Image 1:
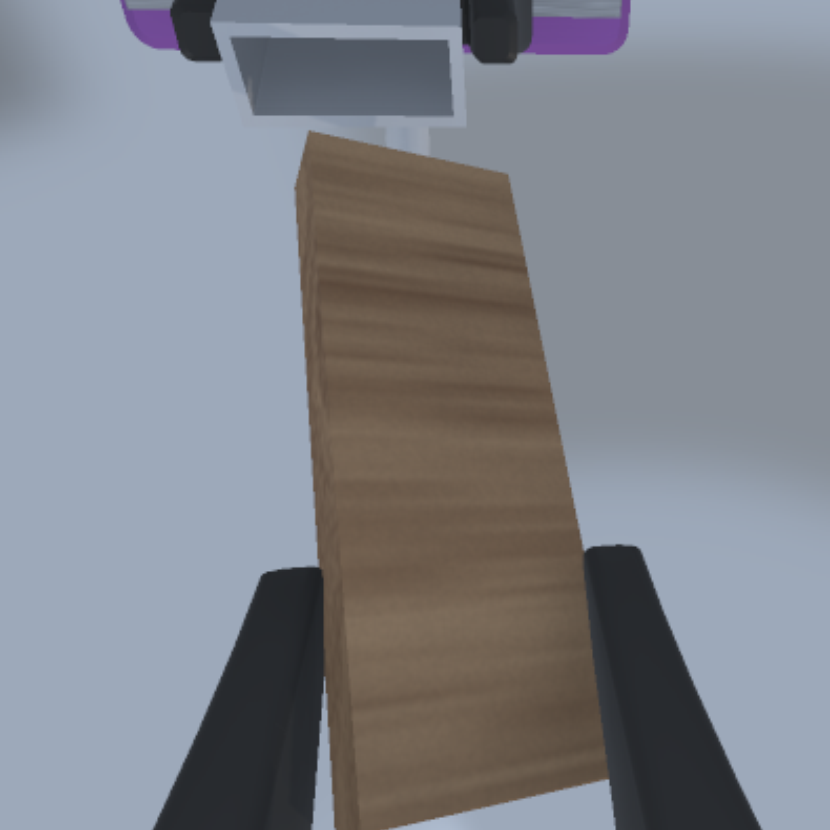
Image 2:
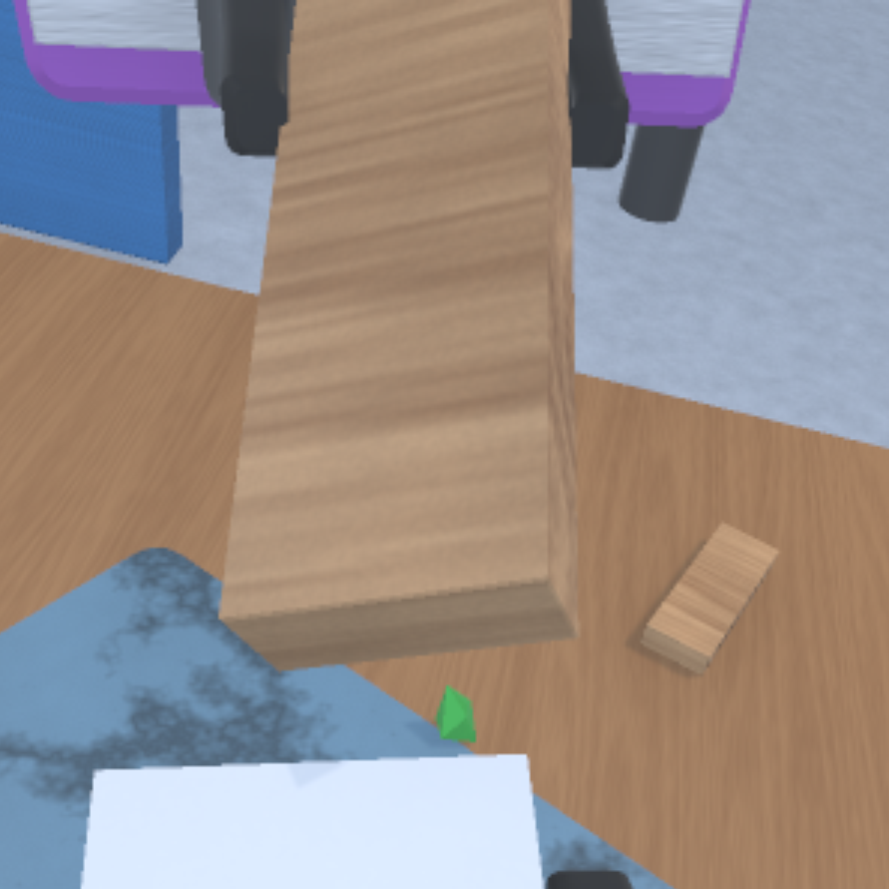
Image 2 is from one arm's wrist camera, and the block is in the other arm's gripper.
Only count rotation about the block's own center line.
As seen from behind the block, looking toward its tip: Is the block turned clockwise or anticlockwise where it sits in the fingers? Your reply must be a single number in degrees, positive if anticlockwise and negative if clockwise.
-22.3

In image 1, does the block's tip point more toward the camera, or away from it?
away

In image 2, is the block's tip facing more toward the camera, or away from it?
toward
